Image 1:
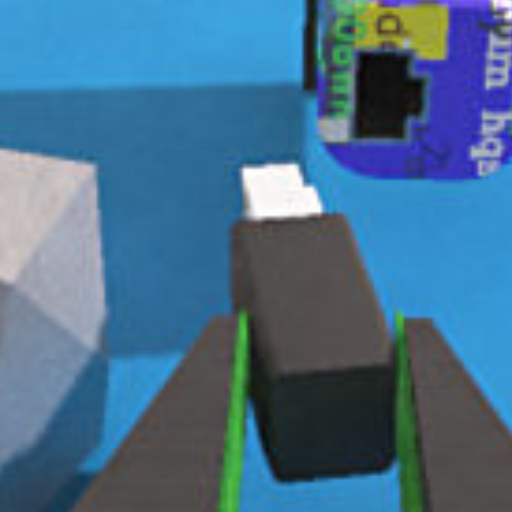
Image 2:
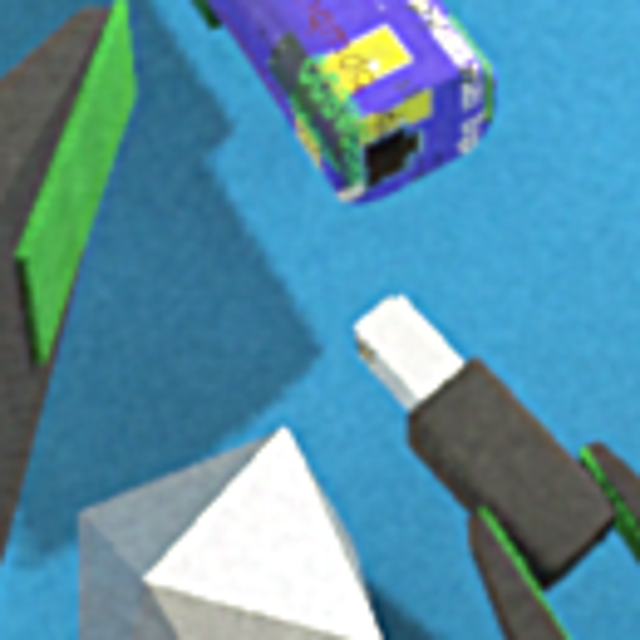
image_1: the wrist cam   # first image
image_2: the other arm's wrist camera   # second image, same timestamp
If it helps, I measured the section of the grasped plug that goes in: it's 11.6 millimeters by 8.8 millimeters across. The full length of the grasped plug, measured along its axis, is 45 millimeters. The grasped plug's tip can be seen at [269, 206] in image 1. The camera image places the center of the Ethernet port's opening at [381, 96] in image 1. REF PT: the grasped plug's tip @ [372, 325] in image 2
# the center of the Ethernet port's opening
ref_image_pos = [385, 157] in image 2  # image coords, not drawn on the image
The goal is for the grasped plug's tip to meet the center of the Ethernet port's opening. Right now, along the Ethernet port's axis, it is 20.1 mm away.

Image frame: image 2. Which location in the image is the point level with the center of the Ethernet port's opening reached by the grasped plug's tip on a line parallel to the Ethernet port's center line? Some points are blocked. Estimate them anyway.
[308, 225]
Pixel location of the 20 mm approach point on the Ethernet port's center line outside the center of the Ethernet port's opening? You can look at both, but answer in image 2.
[454, 255]
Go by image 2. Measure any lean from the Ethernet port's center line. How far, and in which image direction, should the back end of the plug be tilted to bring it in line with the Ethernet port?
9° to the left
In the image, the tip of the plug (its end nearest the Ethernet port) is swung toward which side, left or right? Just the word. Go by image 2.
left
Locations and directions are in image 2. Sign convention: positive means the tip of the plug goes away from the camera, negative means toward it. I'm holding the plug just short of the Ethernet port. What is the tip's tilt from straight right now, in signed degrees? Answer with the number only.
-8
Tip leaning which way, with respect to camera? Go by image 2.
Toward the camera.
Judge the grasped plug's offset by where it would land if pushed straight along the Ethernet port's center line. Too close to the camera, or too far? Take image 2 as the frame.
Too far.
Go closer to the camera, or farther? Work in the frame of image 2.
Closer.
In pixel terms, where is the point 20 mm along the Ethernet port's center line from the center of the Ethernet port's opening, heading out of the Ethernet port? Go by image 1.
[386, 152]
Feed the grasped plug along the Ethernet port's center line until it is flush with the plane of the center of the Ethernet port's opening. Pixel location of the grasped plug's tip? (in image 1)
[274, 147]
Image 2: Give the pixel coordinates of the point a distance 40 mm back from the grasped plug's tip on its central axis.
[558, 527]
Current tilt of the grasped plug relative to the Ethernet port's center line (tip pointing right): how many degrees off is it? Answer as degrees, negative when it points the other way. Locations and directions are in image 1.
-10
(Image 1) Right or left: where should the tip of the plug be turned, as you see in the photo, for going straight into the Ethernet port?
right
